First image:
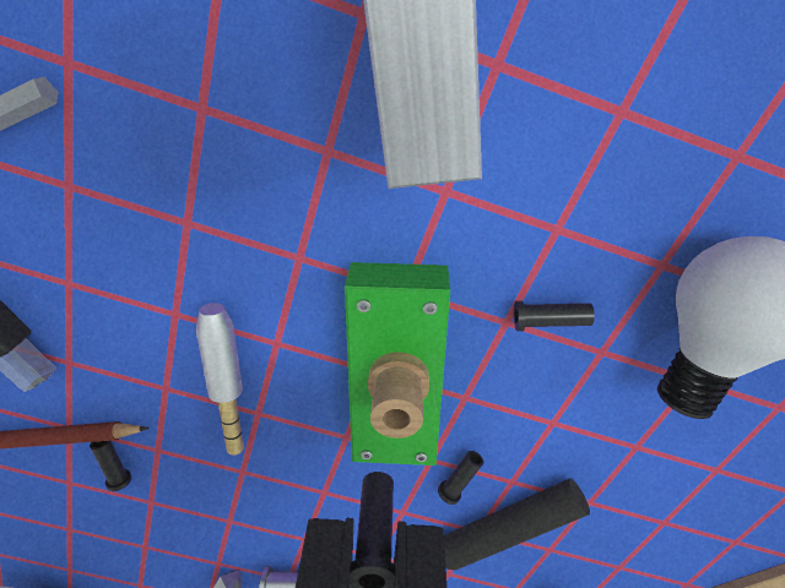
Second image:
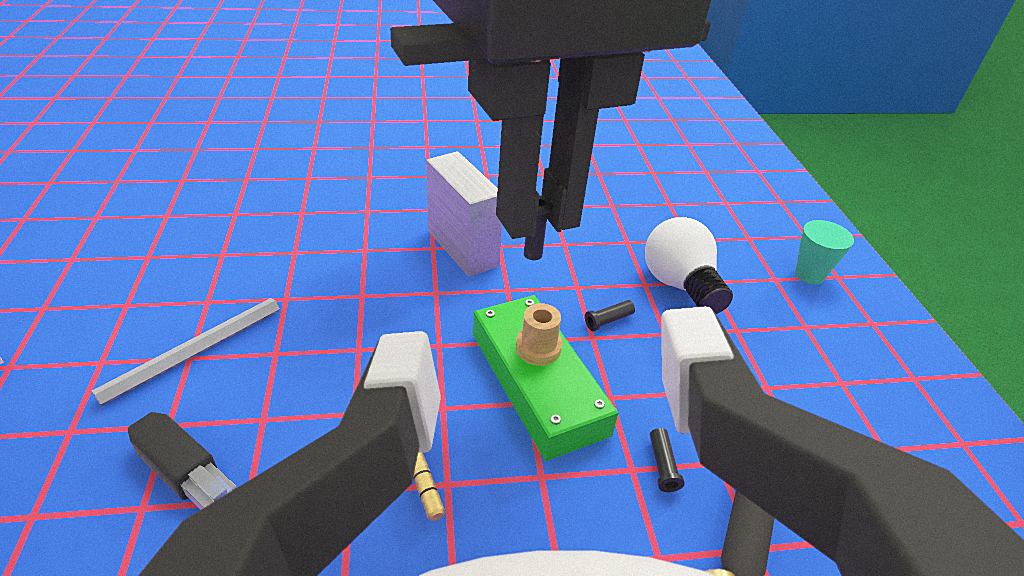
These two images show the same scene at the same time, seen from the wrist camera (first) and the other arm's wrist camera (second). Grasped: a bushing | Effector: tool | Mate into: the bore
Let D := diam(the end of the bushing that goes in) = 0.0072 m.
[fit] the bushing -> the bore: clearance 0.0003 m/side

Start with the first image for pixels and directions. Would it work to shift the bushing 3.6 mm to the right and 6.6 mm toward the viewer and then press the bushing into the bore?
Not yet. That move goes the wrong way. Shift the bushing 3.6 mm to the right and 6.6 mm away from the viewer. Then slide it straight in.
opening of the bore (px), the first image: (396, 419)
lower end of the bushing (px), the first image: (378, 482)
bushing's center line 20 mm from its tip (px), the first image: (372, 566)
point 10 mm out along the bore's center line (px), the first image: (395, 446)
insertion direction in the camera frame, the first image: [0.05, -0.51, 0.86]
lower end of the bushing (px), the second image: (533, 254)
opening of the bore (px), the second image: (542, 316)
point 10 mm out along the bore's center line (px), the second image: (544, 297)
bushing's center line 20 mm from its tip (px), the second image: (538, 209)
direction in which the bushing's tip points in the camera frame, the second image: [-0.07, 0.76, 0.64]
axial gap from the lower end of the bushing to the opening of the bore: 27.1 mm
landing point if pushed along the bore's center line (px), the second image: (527, 307)
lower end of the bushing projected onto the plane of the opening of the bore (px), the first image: (384, 400)

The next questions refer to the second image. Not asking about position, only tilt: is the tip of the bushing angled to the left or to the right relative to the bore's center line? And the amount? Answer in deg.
0°
